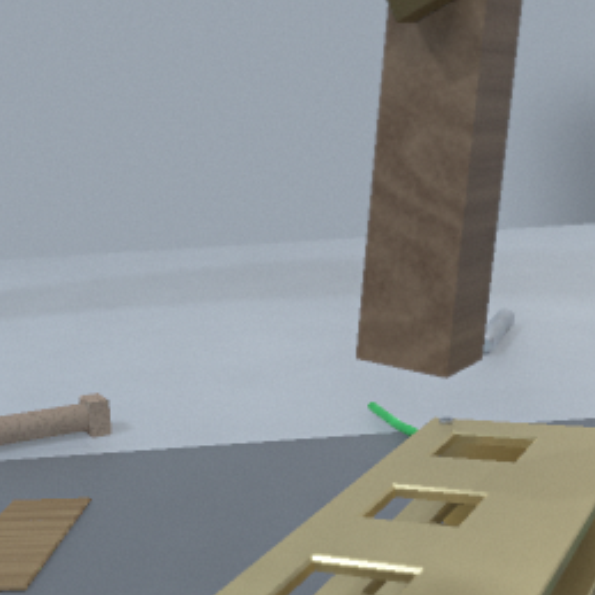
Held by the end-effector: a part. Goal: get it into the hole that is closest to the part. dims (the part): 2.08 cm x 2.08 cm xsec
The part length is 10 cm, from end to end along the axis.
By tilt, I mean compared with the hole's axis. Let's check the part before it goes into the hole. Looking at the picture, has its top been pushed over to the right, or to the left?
Right
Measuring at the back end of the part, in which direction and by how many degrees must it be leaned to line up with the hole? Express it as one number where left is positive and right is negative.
+8°
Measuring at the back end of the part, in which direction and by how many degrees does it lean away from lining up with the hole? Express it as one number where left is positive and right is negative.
-8°
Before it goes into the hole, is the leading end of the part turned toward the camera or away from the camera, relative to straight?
away
